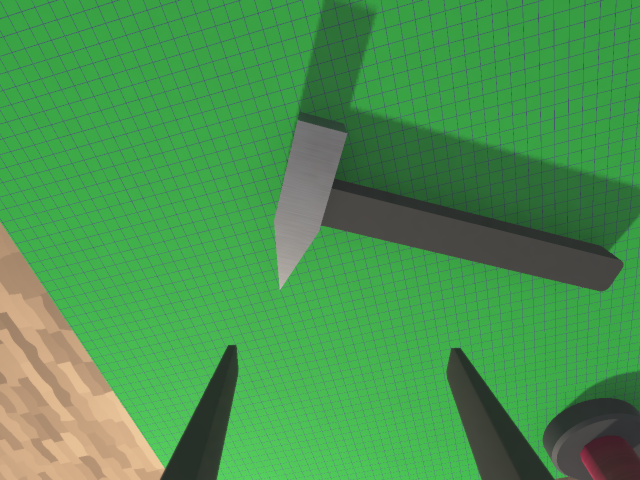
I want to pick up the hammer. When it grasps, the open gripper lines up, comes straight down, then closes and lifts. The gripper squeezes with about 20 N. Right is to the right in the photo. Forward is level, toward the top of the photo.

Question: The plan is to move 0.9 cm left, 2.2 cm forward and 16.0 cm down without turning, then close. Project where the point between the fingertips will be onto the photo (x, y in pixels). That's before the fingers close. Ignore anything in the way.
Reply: [313, 150]

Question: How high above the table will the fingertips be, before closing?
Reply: 1.4 cm

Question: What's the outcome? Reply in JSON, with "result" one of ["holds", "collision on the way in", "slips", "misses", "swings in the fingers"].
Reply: {"result": "swings in the fingers"}

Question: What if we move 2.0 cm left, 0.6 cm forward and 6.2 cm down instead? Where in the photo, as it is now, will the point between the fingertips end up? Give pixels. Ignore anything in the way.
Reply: [287, 245]

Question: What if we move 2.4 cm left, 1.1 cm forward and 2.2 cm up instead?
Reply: [247, 389]
